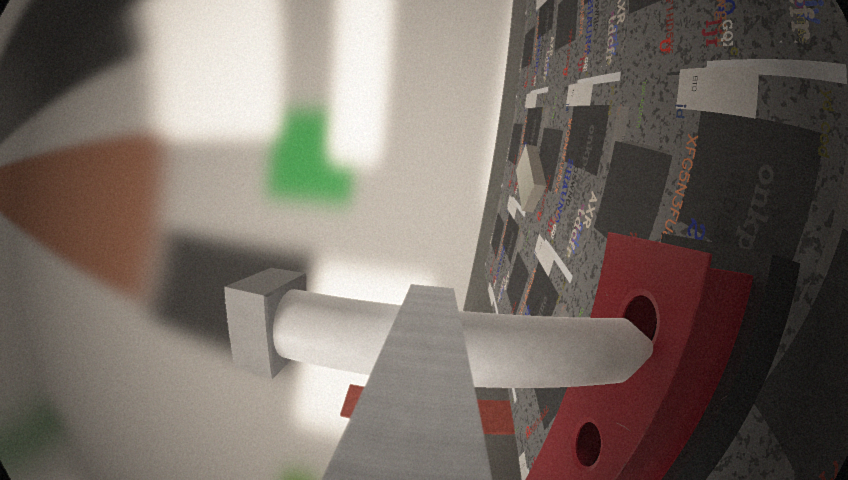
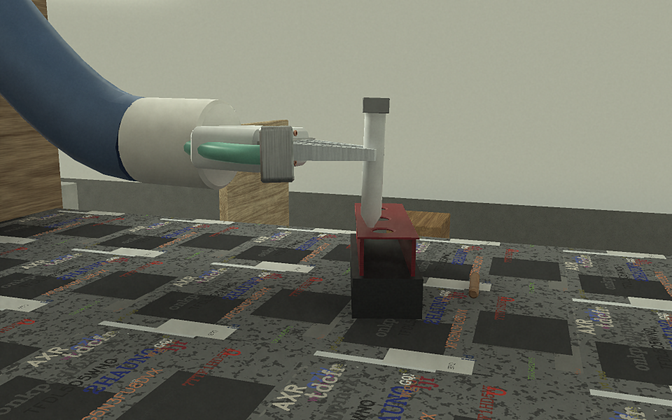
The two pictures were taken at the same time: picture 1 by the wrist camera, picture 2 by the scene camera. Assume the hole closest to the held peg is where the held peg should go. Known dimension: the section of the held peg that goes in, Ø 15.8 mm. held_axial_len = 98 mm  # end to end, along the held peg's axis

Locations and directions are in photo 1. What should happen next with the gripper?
Tilt the held peg's rear end 2° towards the camera, pivoting on its tip. Move the held peg 6.7 mm up in the image and 7.3 mm away from the camera. Then guide it straight in.
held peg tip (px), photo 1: (647, 348)
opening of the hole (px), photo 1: (636, 323)
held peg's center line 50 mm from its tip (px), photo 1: (454, 348)
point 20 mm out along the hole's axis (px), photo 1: (578, 322)
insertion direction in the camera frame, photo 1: [0.99, 0.13, -0.02]
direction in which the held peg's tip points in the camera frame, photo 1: [0.99, 0.10, -0.05]
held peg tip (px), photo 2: (370, 226)
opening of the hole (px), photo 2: (382, 230)
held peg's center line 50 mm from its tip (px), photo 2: (373, 161)
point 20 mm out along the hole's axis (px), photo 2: (383, 204)
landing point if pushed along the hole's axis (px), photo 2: (370, 229)
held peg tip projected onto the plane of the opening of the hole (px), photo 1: (651, 348)
